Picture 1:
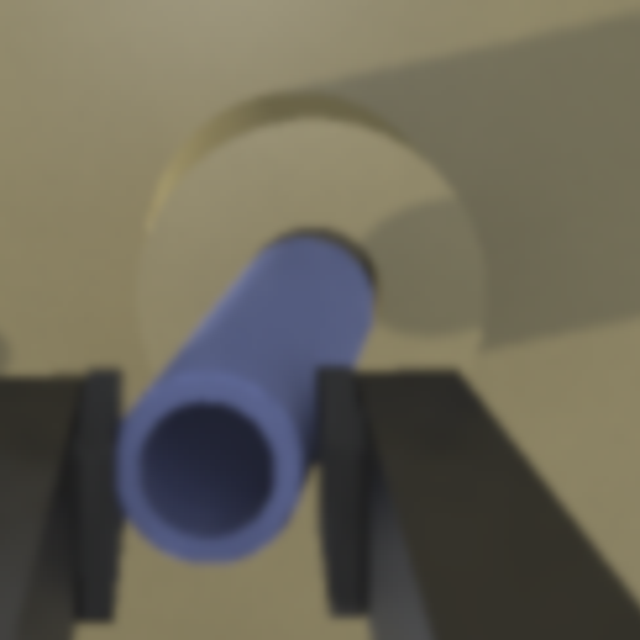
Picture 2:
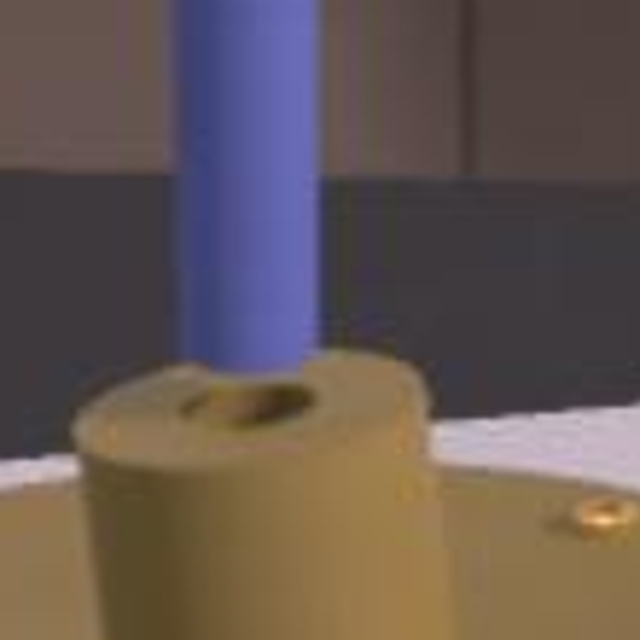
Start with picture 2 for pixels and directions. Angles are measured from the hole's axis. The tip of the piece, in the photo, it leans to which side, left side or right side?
left

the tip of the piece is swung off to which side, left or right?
left

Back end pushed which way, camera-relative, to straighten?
Away from the camera.

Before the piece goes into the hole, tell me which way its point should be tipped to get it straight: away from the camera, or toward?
Toward
